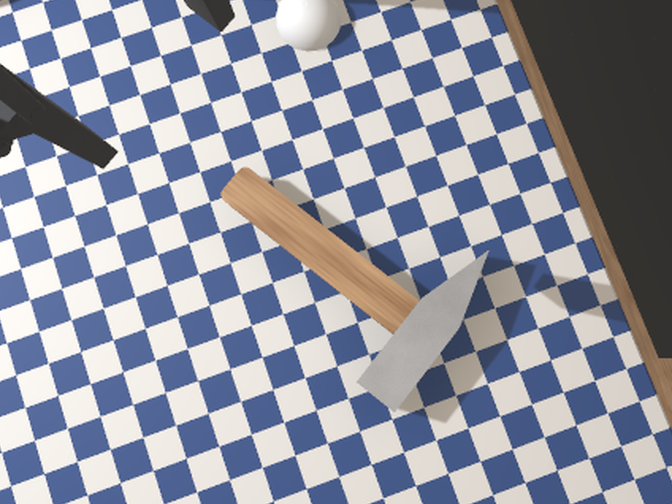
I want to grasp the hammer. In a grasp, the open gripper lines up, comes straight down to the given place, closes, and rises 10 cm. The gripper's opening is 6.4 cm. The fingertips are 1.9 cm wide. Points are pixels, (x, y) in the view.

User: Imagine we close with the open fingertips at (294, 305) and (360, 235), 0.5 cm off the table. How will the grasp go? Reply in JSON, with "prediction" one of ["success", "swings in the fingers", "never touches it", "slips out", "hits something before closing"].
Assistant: {"prediction": "swings in the fingers"}
